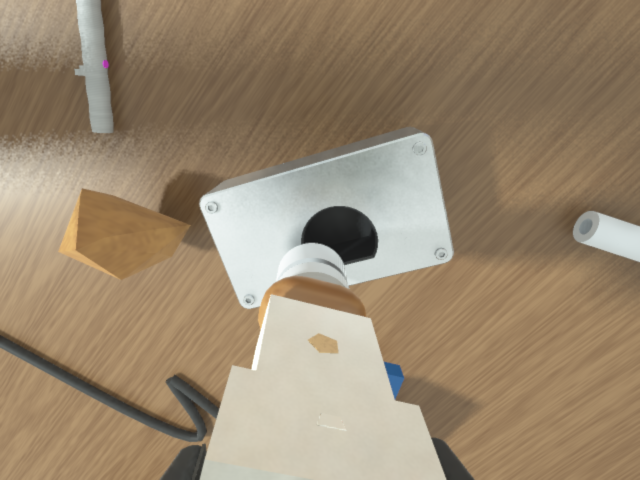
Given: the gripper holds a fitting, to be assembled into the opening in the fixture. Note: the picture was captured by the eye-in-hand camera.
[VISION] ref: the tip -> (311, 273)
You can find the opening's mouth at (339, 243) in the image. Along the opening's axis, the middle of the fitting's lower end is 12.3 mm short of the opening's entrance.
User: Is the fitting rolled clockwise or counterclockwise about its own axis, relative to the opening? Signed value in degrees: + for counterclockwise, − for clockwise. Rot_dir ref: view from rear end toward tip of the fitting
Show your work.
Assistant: Across its tip, its midline runs from (280, 265) to (341, 280)
Matched to the opening, that would run from (281, 281) to (341, 264)
So it's rolled about 33° clockwise
Answer: -33
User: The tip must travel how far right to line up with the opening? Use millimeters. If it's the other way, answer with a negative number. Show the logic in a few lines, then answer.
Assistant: Tip at (311, 273), opening at (339, 243)
Gap along the axis ≈ 12.3 mm
Pushed straight in, it lands at (313, 261)
Its miss has a component of 23.3 px left
Scale that way ≈ 2.33 px/mm
Offset = 23.3 / 2.33 = 10.0 mm
Answer: +10.0
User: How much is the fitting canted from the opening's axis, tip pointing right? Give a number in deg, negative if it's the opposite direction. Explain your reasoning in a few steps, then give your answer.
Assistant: Tip at (311, 273)
50 mm back along its center line: (313, 346)
If it were straight, that would be at (297, 350)
The difference has a component of 15.2 px right
At about 3.53 px/mm, that's 15.2 / 3.53 = 4.3 mm
Its rear end leans asin(4.3 / 50) = 5° that way, so its tip points left
Answer: -5
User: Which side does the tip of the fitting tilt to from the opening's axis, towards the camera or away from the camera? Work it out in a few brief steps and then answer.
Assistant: Tip at (311, 273)
50 mm back along its center line: (313, 346)
If it were straight, that would be at (297, 350)
The difference has a component of 5.3 px towards the camera
At about 2.94 px/mm, that's 5.3 / 2.94 = 1.8 mm
Its rear end leans asin(1.8 / 50) = 2° that way, so its tip points away from the camera
Answer: Away
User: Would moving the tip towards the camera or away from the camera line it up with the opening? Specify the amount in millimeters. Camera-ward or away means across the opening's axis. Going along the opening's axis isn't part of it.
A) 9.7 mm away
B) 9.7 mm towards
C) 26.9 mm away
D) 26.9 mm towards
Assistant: B
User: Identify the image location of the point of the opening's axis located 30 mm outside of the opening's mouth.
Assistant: (338, 273)
